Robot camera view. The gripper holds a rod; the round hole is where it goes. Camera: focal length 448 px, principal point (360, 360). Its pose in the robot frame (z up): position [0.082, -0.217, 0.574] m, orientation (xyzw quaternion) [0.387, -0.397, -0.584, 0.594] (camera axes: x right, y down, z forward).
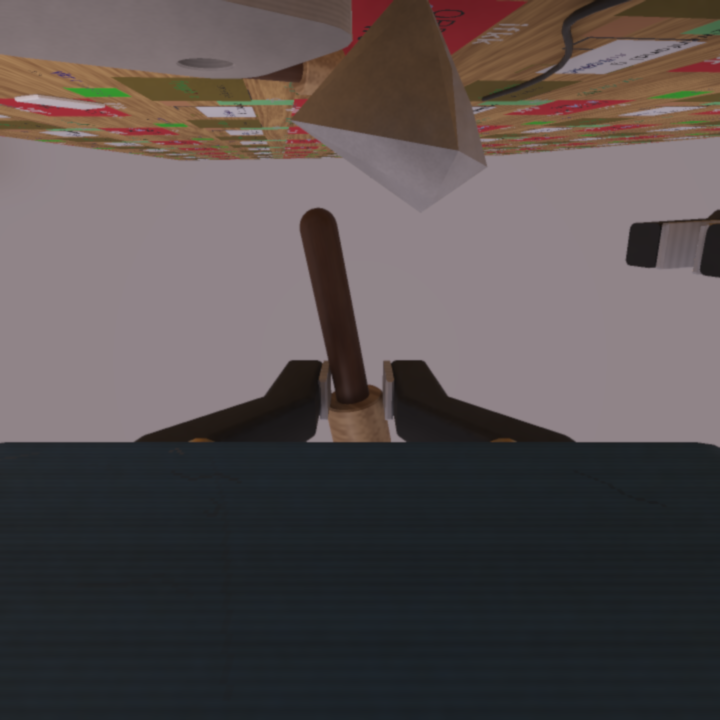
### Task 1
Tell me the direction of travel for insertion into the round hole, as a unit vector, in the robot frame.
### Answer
[0.00, 0.00, -1.00]
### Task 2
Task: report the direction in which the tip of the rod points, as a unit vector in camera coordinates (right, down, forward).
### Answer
[-0.18, -0.92, -0.36]
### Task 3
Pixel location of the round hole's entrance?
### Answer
(206, 64)
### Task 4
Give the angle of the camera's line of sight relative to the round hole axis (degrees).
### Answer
79
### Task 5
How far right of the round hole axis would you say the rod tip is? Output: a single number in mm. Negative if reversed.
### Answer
+18.3
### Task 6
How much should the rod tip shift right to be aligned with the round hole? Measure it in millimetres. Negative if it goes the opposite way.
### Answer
-18.3
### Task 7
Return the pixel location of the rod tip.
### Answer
(314, 208)
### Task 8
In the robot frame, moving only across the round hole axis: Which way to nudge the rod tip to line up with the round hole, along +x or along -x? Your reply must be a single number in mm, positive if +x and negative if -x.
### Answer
+16.8
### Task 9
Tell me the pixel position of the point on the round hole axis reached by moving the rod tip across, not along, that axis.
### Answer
(225, 216)
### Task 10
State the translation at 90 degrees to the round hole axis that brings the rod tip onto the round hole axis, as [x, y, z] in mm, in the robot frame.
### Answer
[16.8, 15.5, 0.0]
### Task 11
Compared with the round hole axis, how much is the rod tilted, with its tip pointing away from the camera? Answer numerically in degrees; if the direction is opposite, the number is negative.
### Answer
+3
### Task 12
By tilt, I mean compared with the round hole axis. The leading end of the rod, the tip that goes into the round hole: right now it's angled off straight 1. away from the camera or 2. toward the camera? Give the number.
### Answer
1
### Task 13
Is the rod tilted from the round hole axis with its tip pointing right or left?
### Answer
left
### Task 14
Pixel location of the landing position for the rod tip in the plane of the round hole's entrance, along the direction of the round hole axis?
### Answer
(307, 81)
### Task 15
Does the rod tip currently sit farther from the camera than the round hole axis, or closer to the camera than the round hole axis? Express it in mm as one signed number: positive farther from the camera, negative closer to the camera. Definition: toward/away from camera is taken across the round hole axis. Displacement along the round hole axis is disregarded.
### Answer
+13.8
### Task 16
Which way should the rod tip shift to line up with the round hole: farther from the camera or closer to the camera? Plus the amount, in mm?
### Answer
13.8 mm closer
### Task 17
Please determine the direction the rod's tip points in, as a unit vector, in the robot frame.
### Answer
[-0.03, 0.16, -0.99]
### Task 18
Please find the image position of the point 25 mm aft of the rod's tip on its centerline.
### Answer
(336, 313)
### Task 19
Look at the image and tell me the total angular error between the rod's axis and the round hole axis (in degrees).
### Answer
9
